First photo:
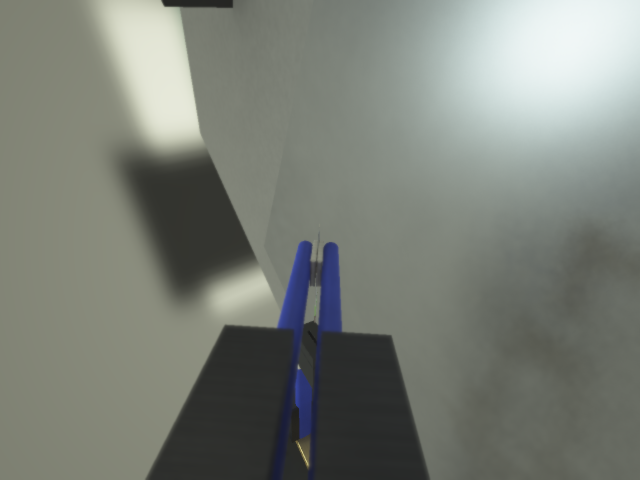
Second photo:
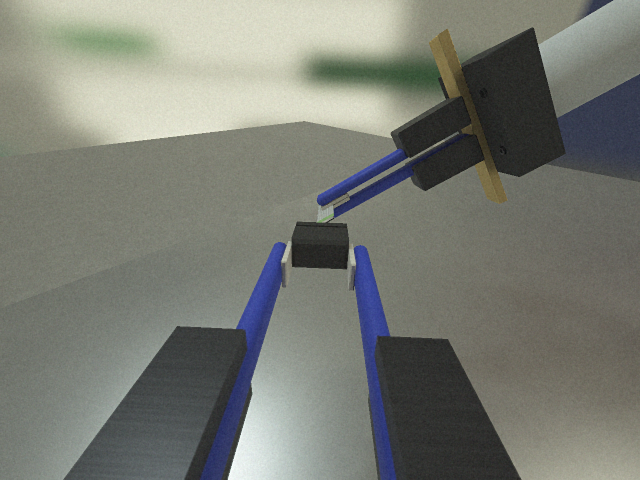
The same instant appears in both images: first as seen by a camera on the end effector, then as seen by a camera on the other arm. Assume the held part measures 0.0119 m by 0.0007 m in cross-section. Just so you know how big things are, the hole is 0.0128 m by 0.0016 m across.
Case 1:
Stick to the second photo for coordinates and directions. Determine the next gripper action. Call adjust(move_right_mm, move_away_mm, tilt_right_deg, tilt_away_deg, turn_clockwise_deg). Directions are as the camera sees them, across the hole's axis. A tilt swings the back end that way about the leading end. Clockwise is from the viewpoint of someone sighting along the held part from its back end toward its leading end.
adjust(-1.6, 0.1, 1, -2, -32)
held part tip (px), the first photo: (315, 314)
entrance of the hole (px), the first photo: (313, 338)
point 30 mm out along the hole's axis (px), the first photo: (314, 294)
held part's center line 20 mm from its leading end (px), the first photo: (316, 282)
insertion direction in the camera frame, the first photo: [-0.02, 0.90, 0.44]
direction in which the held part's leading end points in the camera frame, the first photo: [-0.04, 0.91, 0.41]
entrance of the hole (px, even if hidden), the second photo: (321, 235)
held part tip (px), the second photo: (325, 223)
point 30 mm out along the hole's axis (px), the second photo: (323, 216)
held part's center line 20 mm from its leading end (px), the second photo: (325, 213)
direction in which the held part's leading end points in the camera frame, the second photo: [-0.02, 0.37, -0.93]
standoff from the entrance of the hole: 18.3 mm
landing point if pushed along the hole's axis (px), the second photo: (324, 235)
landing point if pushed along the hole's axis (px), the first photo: (314, 340)
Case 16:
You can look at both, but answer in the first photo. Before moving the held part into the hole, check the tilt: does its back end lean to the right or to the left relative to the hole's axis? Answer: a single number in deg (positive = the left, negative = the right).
-1.3
